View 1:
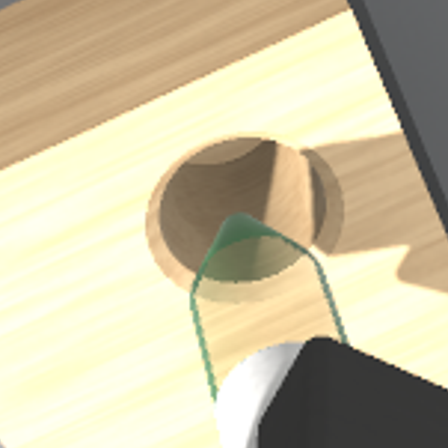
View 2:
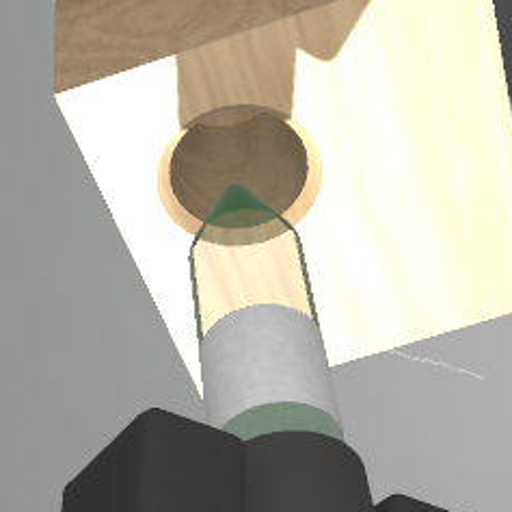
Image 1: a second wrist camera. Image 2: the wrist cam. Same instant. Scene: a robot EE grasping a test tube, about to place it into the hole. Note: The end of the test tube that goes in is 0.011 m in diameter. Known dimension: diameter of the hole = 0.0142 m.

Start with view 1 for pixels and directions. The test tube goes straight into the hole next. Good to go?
Yes. It's lined up and straight, so push it straight in.
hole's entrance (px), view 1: (246, 220)
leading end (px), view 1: (238, 226)
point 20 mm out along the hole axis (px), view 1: (290, 366)
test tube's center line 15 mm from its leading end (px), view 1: (270, 335)
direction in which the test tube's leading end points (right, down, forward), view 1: [-0.24, -0.66, 0.71]
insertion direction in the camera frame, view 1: [-0.24, -0.66, 0.71]
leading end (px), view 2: (235, 195)
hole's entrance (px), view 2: (240, 178)
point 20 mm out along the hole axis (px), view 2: (262, 308)
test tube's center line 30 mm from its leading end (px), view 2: (270, 406)
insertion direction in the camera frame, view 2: [-0.13, -0.73, 0.67]
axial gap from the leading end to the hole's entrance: 1.7 mm
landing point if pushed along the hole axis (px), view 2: (234, 185)
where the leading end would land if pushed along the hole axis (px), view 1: (235, 216)

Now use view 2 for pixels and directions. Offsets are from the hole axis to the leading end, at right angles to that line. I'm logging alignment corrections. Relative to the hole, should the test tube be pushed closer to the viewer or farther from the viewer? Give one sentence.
It should be pushed closer to the viewer.
